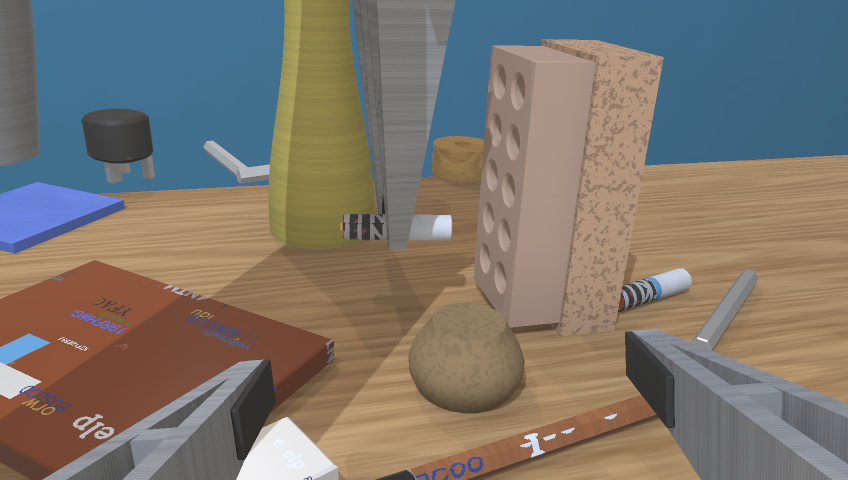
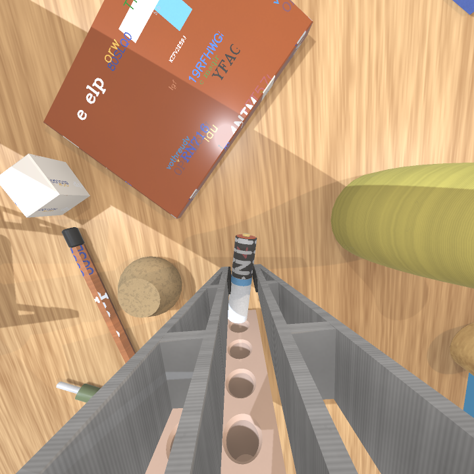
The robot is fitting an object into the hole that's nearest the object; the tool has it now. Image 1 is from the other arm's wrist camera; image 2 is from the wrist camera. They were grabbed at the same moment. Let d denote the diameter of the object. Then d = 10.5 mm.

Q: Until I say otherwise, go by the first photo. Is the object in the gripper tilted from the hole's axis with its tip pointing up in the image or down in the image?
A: down

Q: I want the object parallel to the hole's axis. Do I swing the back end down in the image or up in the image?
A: down

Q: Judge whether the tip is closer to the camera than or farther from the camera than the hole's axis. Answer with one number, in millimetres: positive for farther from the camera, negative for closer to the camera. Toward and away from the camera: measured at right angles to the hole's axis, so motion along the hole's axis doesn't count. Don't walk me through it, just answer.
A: 1.2

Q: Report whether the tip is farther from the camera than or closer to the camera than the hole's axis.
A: farther

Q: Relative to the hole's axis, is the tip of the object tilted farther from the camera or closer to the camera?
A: closer

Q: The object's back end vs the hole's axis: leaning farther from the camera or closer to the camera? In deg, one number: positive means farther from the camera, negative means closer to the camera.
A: 9.7

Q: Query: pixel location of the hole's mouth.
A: (488, 217)

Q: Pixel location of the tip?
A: (451, 227)

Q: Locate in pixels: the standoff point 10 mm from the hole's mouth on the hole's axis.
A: (465, 219)

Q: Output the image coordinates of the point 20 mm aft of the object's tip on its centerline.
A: (402, 227)

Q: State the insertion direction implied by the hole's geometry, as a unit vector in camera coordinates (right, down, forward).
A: [0.97, -0.07, 0.24]

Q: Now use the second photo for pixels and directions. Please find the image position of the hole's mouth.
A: (239, 348)

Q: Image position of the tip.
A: (237, 317)

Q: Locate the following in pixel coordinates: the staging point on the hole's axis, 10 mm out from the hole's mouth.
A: (238, 331)

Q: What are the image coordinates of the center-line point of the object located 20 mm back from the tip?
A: (241, 282)

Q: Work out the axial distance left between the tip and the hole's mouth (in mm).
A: 16.0

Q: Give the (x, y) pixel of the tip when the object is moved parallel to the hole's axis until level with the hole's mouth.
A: (239, 343)

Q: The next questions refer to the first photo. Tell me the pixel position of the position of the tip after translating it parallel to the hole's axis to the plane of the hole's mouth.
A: (487, 225)

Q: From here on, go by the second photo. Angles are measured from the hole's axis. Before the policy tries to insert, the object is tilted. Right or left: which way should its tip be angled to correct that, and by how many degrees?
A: Right, 10.5 degrees
